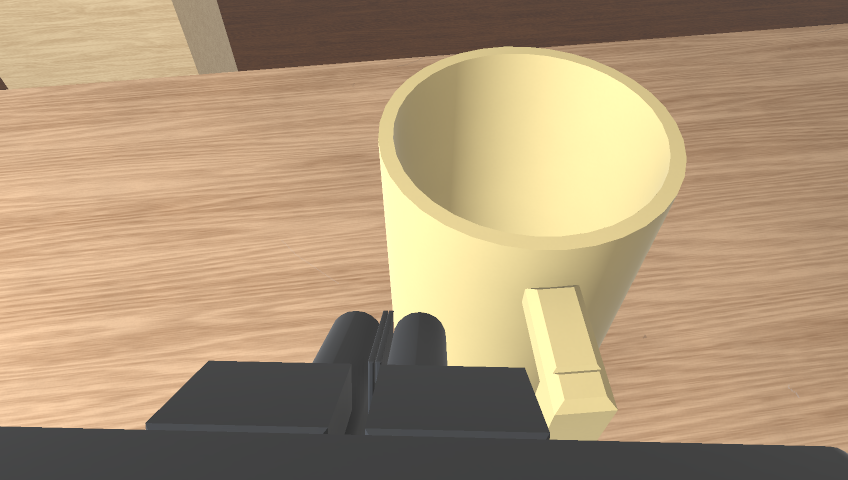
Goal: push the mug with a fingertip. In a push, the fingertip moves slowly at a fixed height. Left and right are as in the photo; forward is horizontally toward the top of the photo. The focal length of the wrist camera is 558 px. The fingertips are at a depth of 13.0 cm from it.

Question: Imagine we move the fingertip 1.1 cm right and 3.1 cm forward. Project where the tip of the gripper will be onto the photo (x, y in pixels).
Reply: (433, 254)

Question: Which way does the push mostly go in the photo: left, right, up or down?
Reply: up

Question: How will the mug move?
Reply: It slides, and turns clockwise by about 15° (seen from above).

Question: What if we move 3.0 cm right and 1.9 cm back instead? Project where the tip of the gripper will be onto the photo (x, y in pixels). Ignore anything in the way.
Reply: (526, 440)

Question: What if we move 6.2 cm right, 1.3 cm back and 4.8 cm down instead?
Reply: (610, 478)

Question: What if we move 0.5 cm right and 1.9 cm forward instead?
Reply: (411, 289)

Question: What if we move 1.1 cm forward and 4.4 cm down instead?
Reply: (397, 393)

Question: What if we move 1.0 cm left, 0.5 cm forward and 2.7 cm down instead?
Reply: (356, 386)
